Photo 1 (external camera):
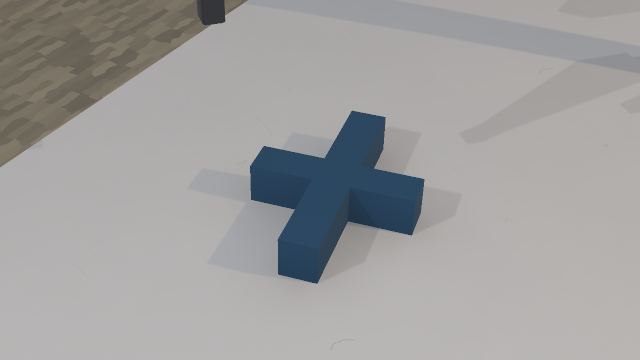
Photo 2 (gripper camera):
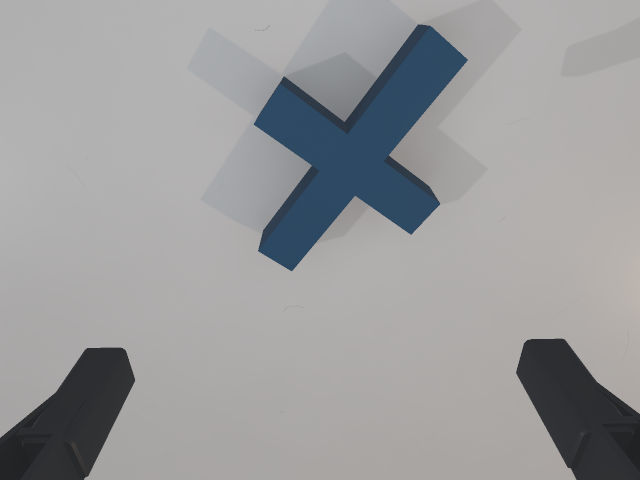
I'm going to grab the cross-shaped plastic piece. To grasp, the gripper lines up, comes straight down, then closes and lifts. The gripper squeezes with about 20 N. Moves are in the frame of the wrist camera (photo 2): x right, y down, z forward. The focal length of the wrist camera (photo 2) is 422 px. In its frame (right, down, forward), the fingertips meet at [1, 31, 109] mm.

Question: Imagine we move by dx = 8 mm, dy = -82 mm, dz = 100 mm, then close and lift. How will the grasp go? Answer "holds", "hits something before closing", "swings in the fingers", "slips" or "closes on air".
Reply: holds

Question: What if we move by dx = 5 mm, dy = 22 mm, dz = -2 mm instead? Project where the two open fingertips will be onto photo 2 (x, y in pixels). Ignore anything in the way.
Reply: [146, 454] and [540, 446]

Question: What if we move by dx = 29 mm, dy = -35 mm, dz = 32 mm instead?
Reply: [260, 230] and [560, 223]

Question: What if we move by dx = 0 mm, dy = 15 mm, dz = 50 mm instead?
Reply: [190, 363] and [456, 358]
